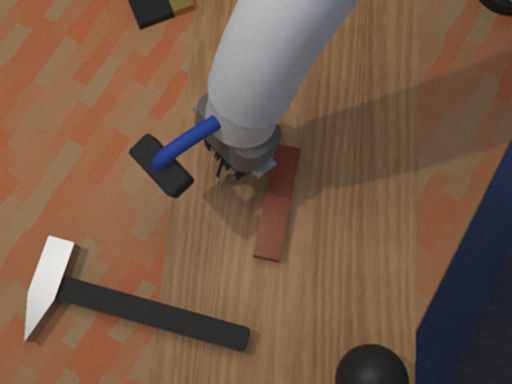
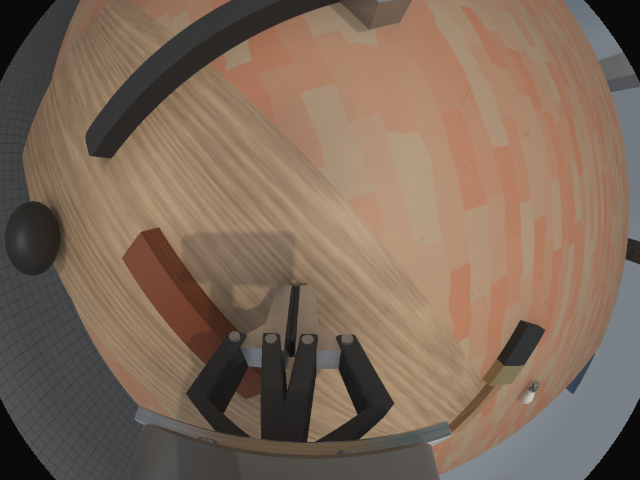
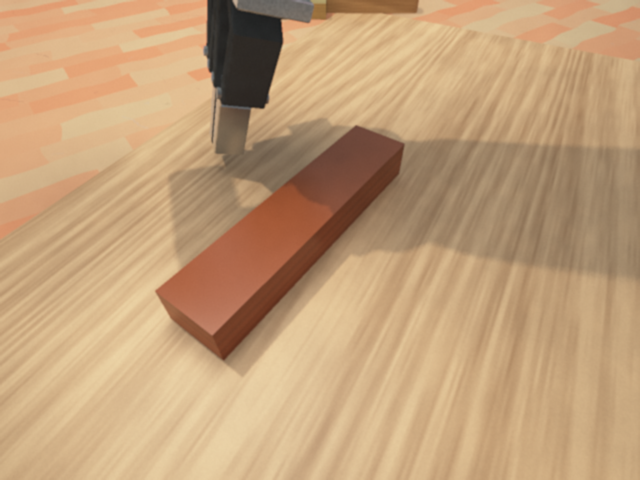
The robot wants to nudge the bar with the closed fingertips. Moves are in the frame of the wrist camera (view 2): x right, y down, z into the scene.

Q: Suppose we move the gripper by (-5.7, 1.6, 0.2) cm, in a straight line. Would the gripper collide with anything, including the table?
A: Yes.
